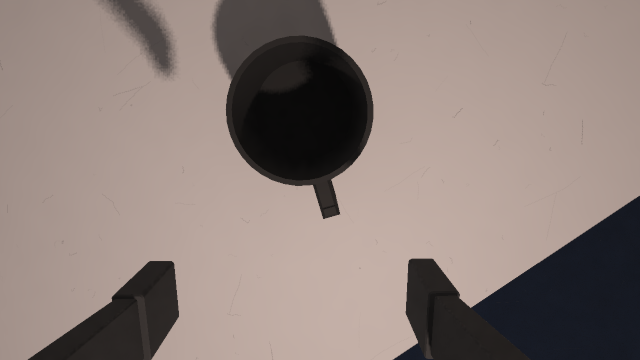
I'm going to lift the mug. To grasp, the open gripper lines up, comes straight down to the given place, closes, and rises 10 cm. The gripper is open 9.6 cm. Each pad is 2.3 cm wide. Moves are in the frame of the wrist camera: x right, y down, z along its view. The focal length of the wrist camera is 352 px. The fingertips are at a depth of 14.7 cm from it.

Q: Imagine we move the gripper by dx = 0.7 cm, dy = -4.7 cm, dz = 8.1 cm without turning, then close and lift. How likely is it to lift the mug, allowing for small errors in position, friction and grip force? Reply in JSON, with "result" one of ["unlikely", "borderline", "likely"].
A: {"result": "unlikely"}

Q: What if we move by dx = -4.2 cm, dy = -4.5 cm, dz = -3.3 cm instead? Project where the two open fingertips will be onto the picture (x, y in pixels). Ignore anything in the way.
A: [6, 183] and [302, 181]

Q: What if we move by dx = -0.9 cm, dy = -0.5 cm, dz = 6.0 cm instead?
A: [202, 248] and [366, 247]
